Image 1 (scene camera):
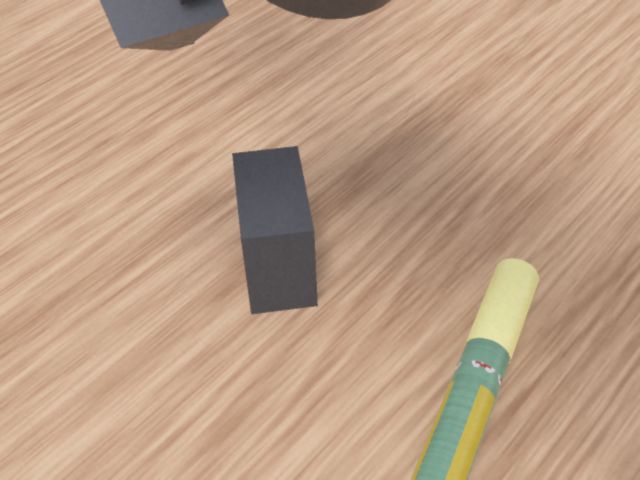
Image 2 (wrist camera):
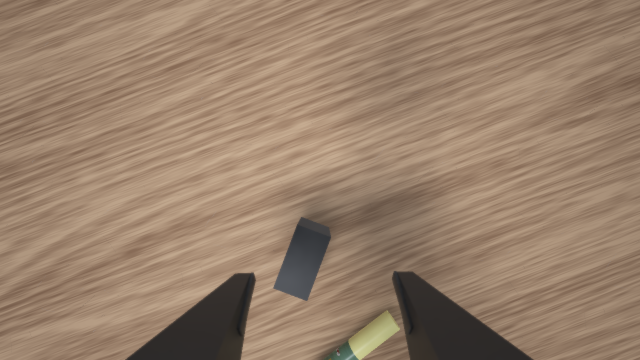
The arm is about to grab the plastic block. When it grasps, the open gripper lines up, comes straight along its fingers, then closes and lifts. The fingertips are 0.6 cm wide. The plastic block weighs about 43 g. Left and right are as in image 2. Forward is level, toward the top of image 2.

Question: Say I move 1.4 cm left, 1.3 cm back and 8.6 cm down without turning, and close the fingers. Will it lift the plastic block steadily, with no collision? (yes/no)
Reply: yes

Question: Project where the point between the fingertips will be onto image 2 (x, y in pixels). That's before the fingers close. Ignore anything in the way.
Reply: (304, 252)
